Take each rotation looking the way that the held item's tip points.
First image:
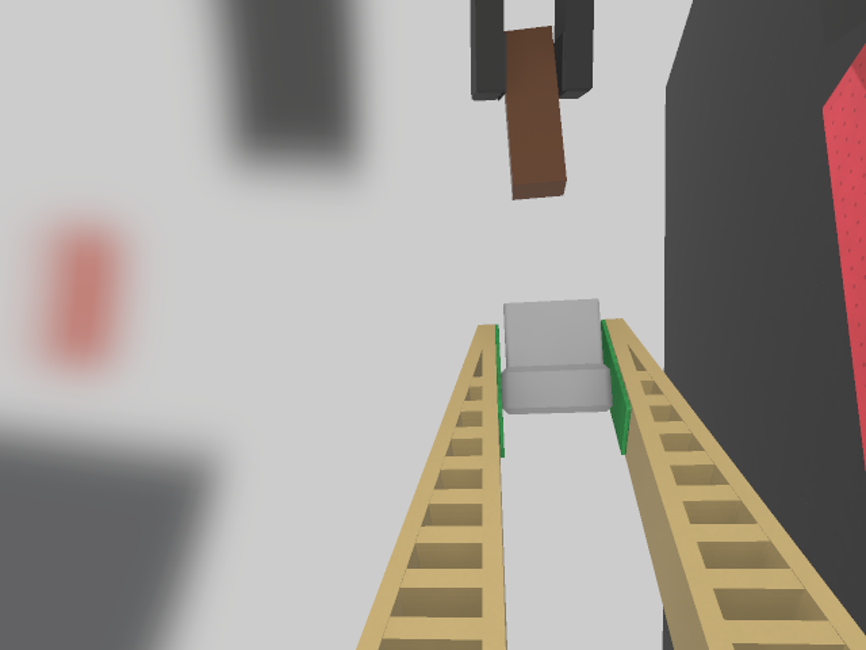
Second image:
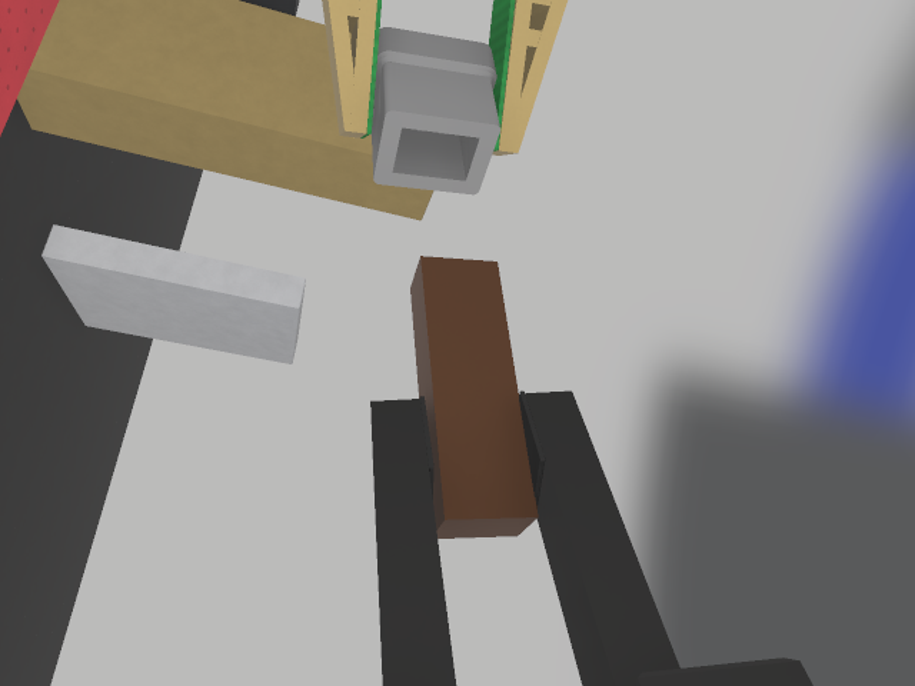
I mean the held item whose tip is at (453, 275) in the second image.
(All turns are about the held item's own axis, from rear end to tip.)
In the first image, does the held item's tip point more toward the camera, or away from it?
Toward
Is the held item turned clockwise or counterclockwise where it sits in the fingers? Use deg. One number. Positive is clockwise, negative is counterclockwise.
9
